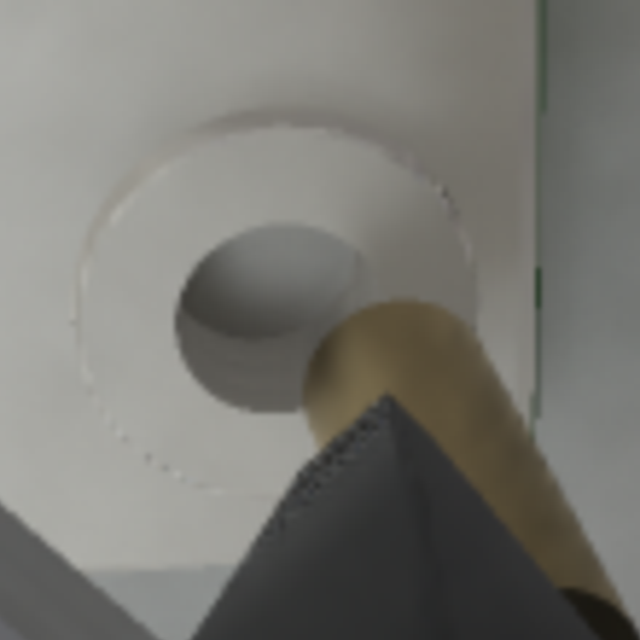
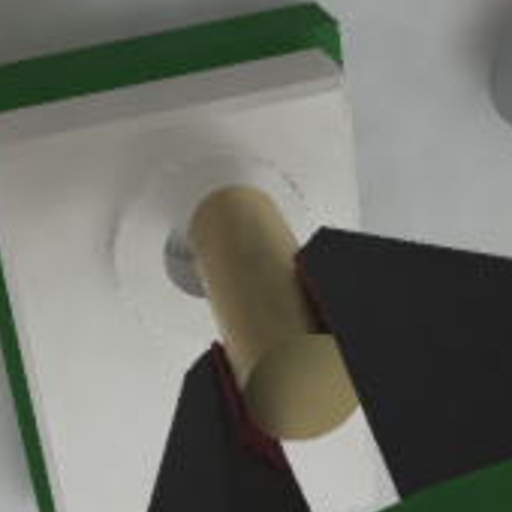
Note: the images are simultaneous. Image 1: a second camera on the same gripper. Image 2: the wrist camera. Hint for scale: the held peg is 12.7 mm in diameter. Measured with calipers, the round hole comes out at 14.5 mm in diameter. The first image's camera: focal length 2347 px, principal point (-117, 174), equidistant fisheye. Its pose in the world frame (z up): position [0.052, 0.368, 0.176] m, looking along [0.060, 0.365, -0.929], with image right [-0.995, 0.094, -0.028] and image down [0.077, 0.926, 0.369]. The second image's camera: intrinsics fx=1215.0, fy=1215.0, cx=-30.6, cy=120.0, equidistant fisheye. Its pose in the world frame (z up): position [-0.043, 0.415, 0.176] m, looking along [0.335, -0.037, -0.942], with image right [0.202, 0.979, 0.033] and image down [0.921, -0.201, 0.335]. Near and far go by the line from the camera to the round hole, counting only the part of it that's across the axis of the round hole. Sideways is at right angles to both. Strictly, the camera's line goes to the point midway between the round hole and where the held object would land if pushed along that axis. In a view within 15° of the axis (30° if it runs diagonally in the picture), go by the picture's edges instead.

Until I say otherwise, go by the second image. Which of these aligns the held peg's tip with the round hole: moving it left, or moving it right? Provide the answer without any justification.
left

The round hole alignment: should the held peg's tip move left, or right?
left

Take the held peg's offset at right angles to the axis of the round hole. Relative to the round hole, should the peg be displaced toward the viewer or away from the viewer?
Away from the viewer

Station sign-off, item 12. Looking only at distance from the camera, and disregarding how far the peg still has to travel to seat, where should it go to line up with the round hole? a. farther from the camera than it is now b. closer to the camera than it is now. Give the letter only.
a

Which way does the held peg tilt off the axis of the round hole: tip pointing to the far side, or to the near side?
far side
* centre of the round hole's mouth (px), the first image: (279, 320)
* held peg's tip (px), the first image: (396, 388)
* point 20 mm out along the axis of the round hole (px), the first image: (320, 459)
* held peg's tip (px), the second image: (235, 231)
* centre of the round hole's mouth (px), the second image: (215, 251)
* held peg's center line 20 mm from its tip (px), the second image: (268, 303)
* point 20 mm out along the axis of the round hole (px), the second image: (250, 322)
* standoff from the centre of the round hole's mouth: 8.5 mm
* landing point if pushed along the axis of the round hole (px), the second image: (221, 205)
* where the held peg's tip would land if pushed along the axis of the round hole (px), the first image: (376, 333)

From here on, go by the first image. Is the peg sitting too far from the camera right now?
Yes

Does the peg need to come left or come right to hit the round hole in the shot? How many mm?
Left, 6.1 mm

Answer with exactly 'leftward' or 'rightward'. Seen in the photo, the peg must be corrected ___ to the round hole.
leftward
